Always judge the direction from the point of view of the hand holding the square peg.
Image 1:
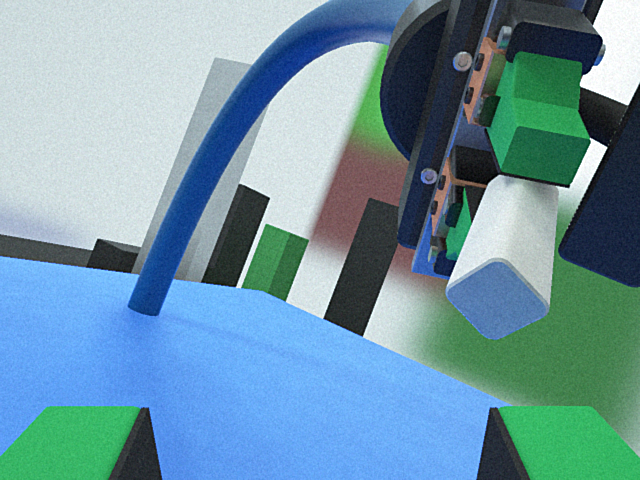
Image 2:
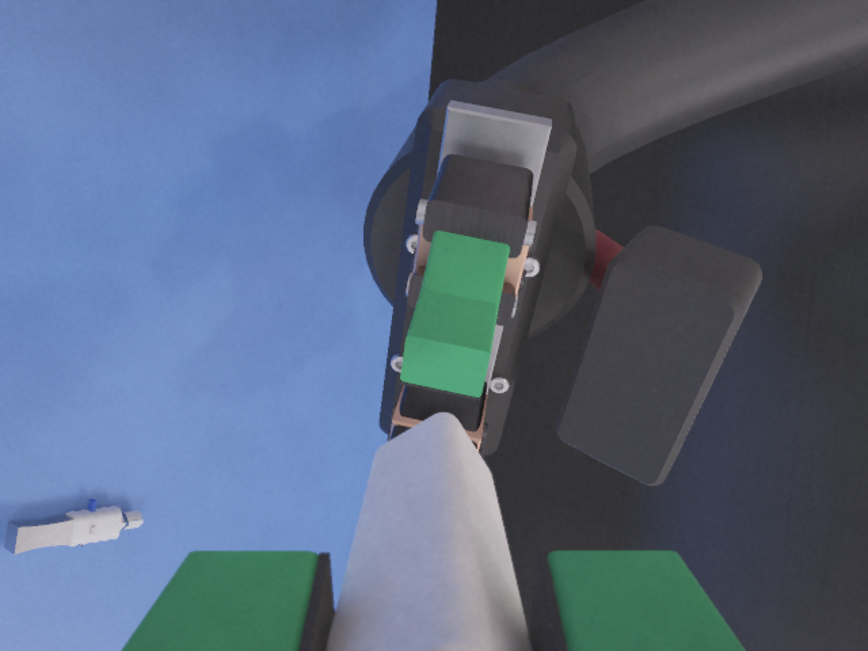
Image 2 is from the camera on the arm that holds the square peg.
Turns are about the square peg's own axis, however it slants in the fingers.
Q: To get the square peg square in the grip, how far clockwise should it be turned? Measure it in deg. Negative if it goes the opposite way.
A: 31
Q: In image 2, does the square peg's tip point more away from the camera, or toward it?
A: Away
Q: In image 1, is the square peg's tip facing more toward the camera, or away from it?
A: Toward
